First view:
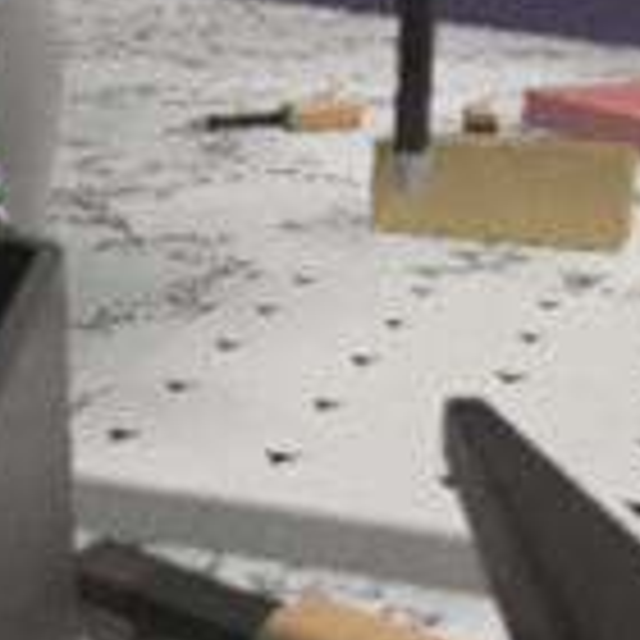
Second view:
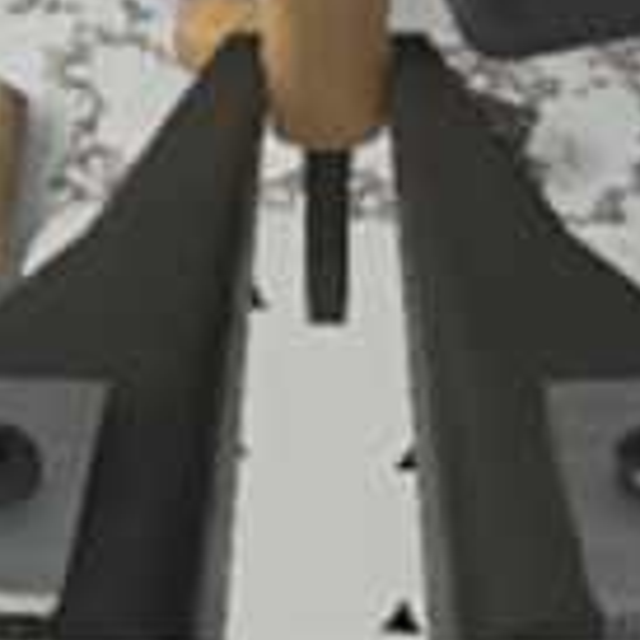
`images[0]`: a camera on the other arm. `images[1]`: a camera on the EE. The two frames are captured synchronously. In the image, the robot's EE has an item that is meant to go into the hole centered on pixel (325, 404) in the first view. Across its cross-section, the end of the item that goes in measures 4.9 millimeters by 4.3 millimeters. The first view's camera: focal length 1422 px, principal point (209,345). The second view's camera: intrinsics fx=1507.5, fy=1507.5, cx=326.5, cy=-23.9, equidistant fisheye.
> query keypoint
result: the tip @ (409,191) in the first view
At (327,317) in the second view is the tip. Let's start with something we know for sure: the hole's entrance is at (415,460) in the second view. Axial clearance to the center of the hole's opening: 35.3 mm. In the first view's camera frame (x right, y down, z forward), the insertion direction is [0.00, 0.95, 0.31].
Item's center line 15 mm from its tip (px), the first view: (414,89)
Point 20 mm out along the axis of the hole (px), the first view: (328,283)
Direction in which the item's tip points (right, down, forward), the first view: [0.00, 0.95, 0.32]
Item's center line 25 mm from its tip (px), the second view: (327,187)
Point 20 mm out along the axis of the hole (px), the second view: (424,390)
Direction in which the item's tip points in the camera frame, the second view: [0.00, 0.71, 0.71]
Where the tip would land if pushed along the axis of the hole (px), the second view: (325,452)
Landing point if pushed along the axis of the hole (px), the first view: (400,414)
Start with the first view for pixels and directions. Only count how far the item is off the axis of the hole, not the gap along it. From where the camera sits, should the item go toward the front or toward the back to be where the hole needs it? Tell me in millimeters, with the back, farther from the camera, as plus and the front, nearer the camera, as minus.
+3.1 mm
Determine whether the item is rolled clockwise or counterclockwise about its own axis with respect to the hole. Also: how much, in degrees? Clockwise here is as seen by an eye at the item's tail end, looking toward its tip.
Unclear from this view: somewhere between 23° clockwise and 10° counterclockwise. I'd look again from closer, or from another side.
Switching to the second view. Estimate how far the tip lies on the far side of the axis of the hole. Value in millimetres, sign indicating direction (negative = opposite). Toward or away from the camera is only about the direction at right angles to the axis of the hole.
0.4
